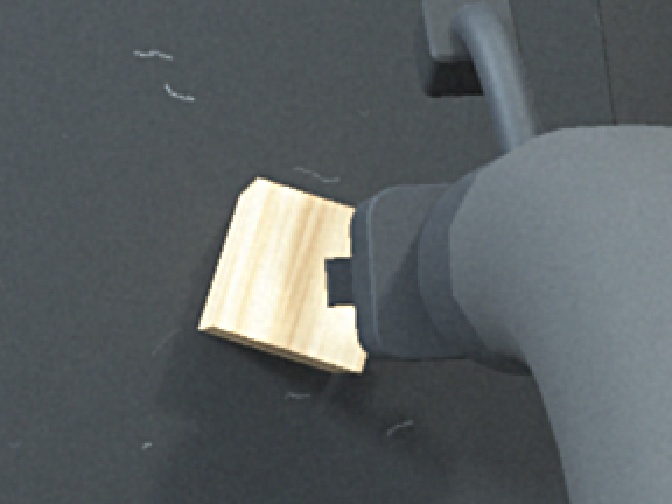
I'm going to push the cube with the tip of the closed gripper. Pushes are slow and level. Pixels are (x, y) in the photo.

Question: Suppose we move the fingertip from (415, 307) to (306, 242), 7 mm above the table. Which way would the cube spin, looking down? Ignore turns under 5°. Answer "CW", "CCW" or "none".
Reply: CCW
